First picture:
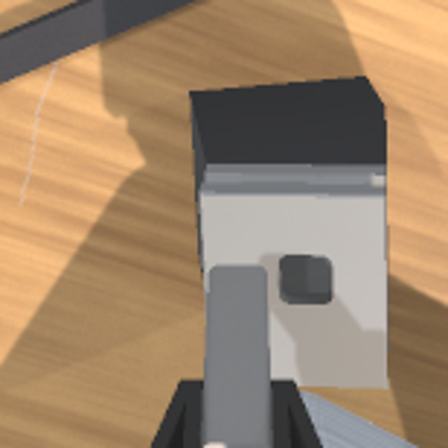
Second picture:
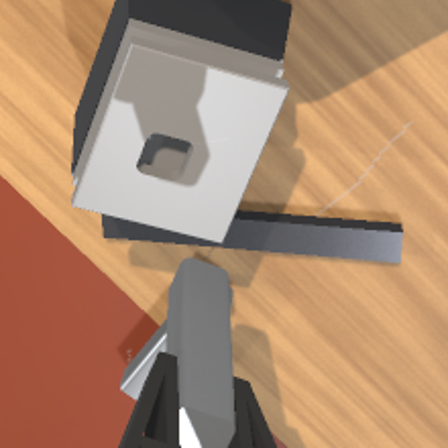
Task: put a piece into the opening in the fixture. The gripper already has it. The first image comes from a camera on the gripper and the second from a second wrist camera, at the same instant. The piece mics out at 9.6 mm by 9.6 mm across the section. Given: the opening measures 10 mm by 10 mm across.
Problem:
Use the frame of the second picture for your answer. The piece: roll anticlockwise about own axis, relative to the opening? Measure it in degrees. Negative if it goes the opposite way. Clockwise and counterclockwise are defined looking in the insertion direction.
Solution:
-2.5
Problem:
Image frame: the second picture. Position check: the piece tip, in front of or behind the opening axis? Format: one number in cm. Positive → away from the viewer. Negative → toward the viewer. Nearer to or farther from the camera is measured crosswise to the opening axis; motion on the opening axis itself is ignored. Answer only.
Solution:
1.4
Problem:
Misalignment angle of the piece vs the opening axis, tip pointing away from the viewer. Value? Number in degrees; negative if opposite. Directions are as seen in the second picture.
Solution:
5.4
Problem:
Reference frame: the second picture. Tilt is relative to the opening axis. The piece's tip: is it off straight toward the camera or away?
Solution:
Away, by 5.4°.
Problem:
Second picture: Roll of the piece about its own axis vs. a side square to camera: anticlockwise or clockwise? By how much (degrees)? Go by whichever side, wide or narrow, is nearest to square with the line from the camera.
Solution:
clockwise, 21.9°
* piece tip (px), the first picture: (237, 290)
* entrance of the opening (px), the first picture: (305, 280)
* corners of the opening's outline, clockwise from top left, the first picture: (277, 254), (332, 255), (333, 305), (279, 303)
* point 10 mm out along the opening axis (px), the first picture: (302, 310)
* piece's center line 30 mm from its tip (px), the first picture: (237, 418)
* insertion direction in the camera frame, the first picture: [0.11, -0.26, 0.96]
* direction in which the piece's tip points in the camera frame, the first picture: [0.00, -0.31, 0.95]
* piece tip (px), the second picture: (198, 283)
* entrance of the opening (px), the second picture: (164, 157)
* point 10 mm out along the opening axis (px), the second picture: (167, 185)
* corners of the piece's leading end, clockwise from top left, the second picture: (184, 255), (231, 271), (212, 311), (165, 295)
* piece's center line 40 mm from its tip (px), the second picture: (198, 436)
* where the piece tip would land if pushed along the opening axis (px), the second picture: (189, 213)
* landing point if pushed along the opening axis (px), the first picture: (251, 222)
